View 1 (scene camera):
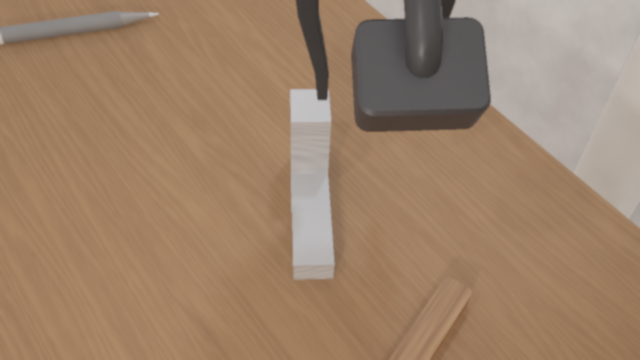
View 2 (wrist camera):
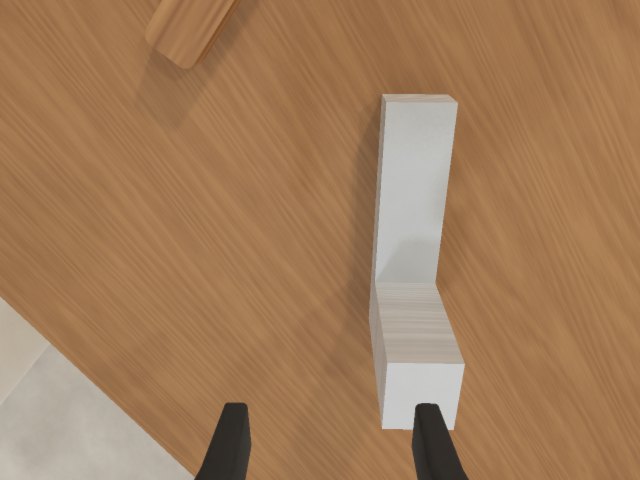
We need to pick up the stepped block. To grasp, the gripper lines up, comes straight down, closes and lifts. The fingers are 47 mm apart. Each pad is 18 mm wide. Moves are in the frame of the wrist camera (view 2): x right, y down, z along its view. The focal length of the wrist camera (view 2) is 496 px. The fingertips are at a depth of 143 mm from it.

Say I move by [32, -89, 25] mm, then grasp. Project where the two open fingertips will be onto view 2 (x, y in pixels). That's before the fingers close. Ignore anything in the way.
[353, 135] and [493, 134]

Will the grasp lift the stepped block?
No.
